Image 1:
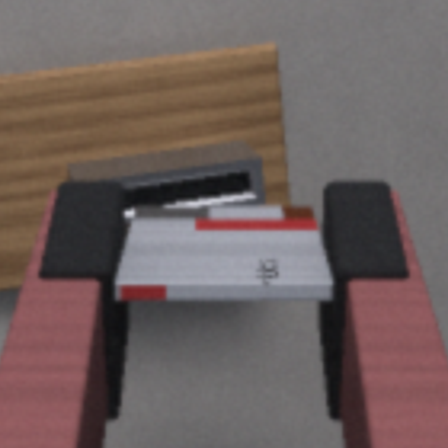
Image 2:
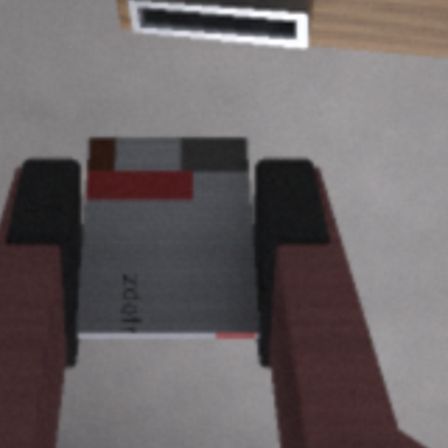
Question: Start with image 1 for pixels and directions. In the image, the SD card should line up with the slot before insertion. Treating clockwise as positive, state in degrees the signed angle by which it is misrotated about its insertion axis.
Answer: +5.2°
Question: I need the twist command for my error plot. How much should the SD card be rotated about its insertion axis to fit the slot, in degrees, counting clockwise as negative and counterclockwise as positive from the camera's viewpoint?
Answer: 5.2°
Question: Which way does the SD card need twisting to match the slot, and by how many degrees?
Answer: Counterclockwise, 5.2°
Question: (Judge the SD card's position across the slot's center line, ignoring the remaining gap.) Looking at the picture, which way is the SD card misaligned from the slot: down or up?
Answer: Up
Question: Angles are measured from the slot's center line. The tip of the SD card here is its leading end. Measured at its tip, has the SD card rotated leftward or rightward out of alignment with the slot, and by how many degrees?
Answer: Rightward, 11.7°
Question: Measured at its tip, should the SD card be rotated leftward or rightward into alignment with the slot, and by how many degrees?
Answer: Leftward, 11.7°
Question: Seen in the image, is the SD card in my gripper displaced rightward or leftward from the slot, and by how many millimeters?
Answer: Rightward, 3.5 mm
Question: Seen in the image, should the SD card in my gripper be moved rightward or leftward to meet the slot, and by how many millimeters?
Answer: Leftward, 3.5 mm
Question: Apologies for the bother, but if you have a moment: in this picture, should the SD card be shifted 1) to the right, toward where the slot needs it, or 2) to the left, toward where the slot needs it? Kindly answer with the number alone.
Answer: 2
